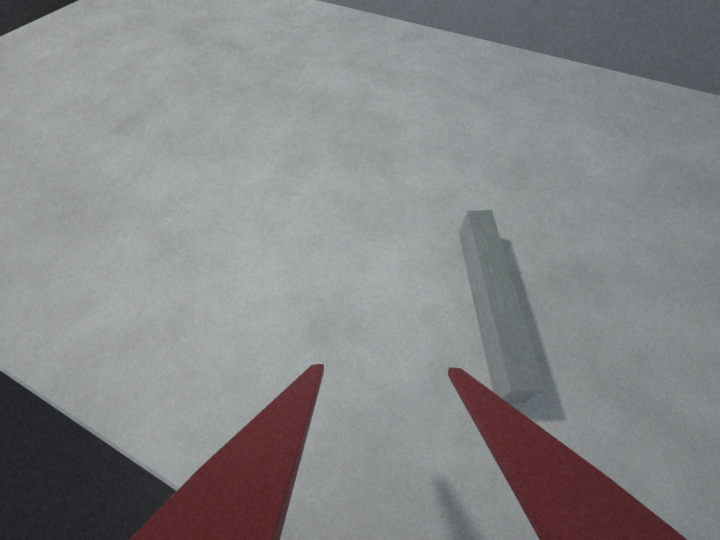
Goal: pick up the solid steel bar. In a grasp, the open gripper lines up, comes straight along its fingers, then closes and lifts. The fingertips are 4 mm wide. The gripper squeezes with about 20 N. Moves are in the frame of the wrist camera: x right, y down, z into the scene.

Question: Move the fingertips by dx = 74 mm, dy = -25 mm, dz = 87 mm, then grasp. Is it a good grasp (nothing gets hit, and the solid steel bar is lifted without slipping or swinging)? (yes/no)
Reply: yes
